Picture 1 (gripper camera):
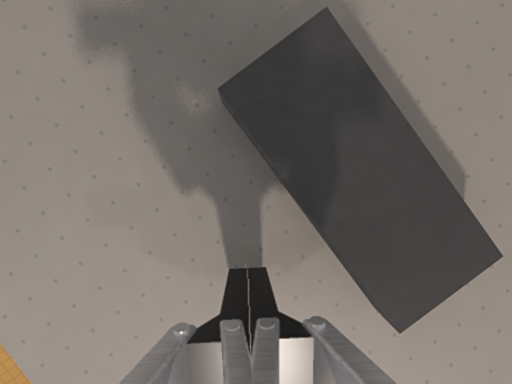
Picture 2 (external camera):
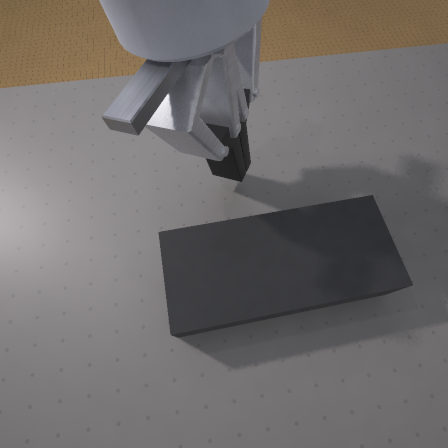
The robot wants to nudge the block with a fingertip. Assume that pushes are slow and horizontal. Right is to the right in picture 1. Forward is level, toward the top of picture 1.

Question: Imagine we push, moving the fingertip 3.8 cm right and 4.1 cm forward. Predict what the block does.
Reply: It slides along with almost no turn.

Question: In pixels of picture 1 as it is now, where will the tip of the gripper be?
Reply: [339, 191]
